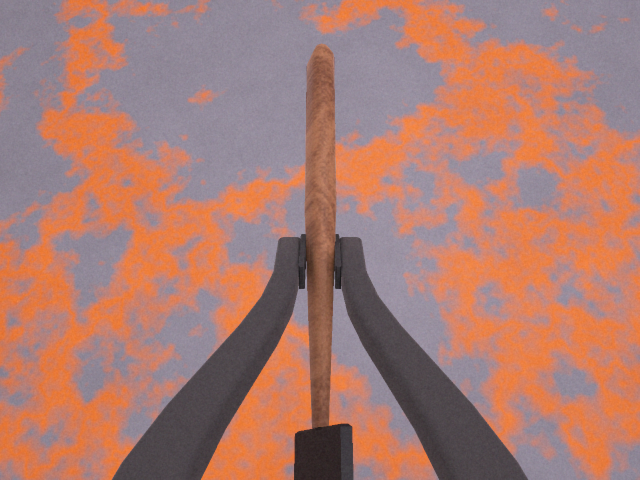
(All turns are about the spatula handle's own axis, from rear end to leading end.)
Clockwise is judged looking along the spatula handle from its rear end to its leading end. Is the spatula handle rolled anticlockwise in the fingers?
no
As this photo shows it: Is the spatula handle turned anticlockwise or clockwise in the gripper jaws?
clockwise
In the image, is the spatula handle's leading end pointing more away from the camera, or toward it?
away
